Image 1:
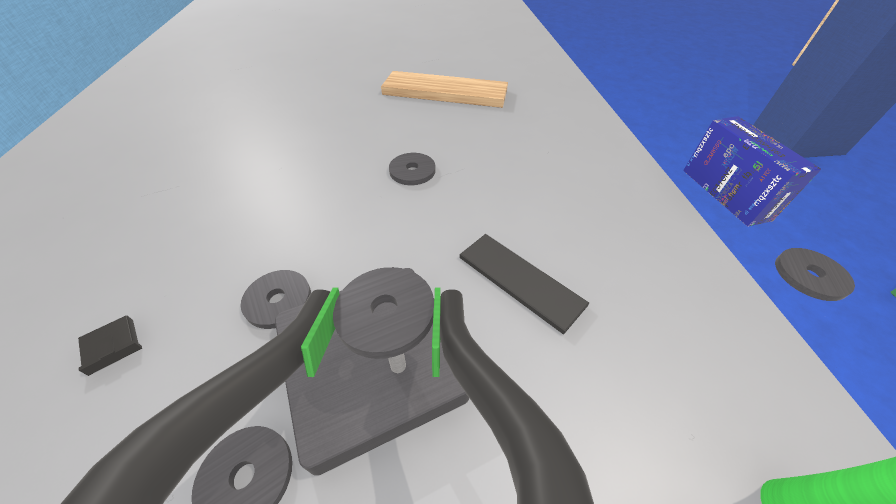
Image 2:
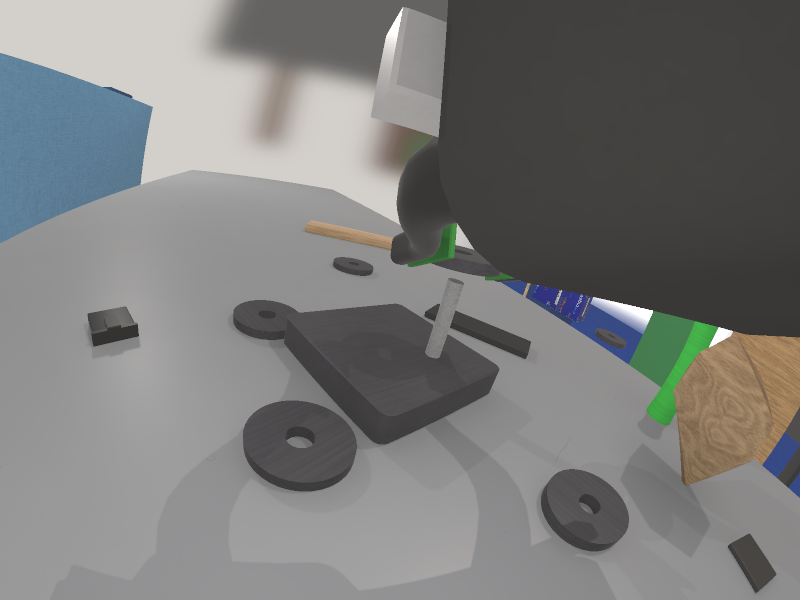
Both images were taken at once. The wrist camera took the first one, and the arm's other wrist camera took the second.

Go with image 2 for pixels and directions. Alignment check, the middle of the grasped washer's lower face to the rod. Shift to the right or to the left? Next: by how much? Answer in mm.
Right, 1 mm
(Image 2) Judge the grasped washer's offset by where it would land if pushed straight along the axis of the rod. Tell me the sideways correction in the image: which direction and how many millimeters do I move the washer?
Right, 1 mm
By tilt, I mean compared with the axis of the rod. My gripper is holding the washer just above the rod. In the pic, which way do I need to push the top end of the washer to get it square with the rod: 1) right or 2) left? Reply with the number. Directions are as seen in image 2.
1
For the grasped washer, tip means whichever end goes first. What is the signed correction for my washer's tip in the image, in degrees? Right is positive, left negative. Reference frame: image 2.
-3.3°
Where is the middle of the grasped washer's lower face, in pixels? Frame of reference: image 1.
(386, 313)
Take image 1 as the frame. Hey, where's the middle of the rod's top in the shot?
(389, 326)
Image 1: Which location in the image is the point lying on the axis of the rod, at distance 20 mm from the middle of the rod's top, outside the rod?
(382, 296)
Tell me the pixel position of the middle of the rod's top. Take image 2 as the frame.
(456, 281)
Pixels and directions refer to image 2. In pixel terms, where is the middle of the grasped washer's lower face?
(458, 263)
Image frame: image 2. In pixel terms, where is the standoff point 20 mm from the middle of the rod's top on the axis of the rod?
(470, 233)
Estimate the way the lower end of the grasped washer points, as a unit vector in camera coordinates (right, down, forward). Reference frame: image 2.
[-0.19, 0.93, 0.31]
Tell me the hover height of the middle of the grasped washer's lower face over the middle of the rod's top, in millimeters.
7 mm
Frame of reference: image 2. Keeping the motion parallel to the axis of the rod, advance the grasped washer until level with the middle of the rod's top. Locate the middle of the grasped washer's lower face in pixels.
(453, 279)
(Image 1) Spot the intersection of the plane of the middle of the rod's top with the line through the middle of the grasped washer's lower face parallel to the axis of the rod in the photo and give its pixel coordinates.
(388, 323)
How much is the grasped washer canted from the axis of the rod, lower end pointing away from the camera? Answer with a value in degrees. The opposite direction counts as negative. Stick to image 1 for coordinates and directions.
-2.8
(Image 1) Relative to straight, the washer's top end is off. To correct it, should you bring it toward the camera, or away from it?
toward
